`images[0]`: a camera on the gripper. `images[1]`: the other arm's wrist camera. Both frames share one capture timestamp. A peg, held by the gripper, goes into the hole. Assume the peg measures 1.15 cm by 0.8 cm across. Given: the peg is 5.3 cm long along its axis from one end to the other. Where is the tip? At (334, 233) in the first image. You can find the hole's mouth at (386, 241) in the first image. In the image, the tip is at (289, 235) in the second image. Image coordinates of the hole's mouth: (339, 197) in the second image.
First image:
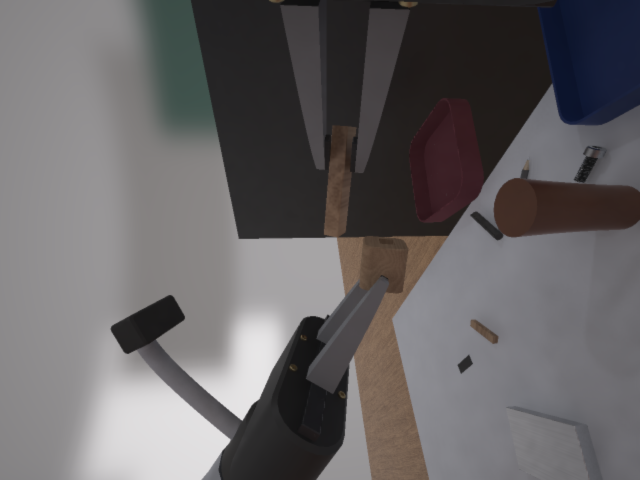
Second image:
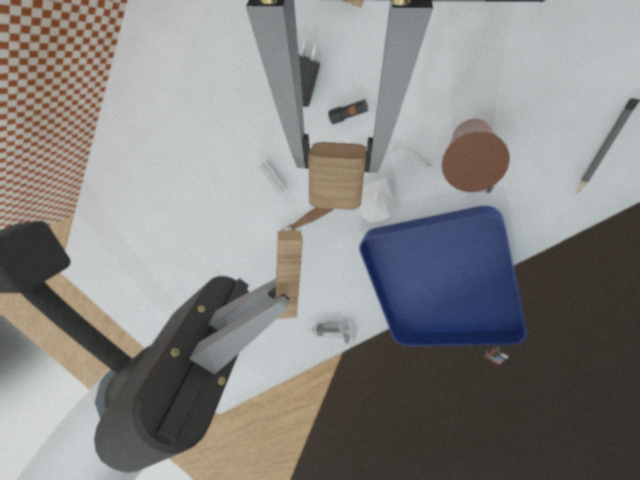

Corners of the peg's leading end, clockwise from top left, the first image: (323, 234), (332, 229), (345, 232), (337, 237)
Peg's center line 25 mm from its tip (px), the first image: (339, 185)
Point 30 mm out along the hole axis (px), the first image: (392, 189)
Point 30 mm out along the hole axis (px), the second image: (336, 245)
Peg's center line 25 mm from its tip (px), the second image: (287, 275)
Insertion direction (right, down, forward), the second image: [0.02, -0.84, -0.55]
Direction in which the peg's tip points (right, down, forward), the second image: [0.09, -0.81, -0.57]
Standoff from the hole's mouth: 7.0 mm
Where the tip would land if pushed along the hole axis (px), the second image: (289, 222)
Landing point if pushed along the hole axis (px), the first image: (333, 246)
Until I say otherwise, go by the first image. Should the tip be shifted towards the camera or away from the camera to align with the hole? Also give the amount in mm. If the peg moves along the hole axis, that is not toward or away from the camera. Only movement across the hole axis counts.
Away, 21.0 mm
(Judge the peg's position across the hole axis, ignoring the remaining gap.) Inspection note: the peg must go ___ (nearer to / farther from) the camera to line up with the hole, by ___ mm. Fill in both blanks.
Farther from, 21.0 mm
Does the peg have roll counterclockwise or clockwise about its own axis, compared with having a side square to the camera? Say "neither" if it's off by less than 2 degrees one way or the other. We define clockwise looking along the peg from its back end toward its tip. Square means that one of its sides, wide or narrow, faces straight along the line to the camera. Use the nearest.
Clockwise
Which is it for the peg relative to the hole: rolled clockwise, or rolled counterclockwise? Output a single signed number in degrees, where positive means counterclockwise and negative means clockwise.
-18.2
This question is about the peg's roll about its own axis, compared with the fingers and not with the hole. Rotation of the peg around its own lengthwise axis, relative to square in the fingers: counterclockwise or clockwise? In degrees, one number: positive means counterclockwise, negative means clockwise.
-18.6
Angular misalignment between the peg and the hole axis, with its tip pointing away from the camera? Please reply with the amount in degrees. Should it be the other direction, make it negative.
+4.6
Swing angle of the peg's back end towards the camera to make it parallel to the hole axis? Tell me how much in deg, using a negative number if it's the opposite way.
-4.6
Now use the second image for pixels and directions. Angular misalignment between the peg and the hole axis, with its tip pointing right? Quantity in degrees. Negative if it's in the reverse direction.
+4.4
